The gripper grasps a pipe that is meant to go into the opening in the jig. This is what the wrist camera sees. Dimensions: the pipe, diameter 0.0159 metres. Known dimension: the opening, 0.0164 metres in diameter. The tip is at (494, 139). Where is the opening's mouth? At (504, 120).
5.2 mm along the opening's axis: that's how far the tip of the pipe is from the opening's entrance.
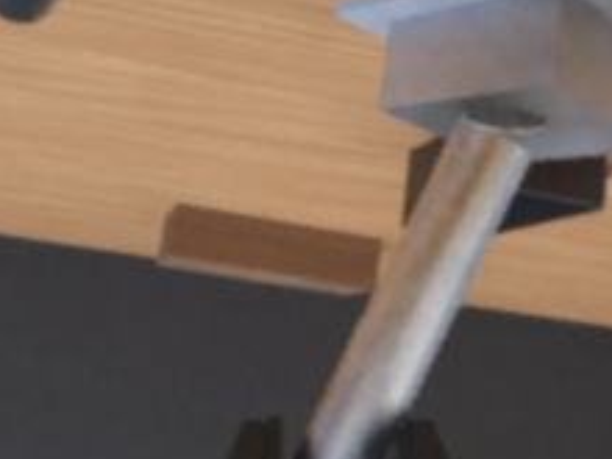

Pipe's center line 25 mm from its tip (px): (438, 254)
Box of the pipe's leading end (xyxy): [457, 121, 531, 157]
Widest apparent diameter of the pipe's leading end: 82 px
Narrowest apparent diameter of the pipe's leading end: 11 px
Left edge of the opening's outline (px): (463, 117)
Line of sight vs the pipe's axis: 83°
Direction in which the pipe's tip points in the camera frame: [0.45, -0.89, 0.04]
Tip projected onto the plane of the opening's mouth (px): (497, 114)
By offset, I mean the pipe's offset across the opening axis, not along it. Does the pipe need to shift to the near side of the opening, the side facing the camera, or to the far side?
far
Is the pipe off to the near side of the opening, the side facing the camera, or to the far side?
near
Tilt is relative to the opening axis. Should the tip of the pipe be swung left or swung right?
It should be swung left.
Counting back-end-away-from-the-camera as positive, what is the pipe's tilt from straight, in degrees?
7 degrees
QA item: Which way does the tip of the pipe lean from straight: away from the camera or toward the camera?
The tip leans 7° toward the camera.
